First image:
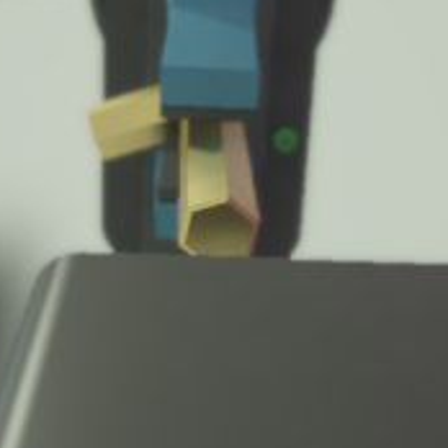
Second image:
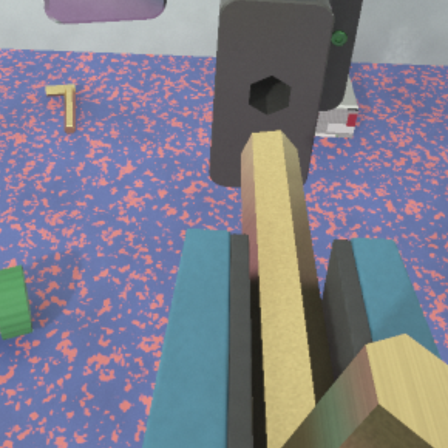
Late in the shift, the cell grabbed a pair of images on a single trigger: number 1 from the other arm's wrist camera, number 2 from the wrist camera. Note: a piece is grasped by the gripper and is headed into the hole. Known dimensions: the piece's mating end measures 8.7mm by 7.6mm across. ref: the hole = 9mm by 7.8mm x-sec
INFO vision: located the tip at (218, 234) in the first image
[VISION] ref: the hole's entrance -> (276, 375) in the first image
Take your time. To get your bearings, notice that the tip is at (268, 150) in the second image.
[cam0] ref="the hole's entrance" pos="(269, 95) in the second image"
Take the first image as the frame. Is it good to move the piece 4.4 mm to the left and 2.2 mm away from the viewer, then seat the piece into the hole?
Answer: Not yet. That move goes the wrong way. Turn the piece 19.1 degrees anticlockwise, as seen from its back end. Shift the piece 4.4 mm to the right and 2.2 mm away from the viewer. Then guide it straight in.
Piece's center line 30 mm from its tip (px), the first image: (212, 143)
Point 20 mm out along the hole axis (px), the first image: (264, 269)
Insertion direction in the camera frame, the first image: [-0.03, 0.35, -0.94]
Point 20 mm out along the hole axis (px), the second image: (275, 157)
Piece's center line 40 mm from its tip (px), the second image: (289, 384)
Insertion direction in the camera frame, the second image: [0.04, -0.51, 0.86]
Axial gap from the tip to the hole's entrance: 24.4 mm
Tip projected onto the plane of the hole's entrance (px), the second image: (262, 74)
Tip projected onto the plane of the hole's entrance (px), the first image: (220, 355)
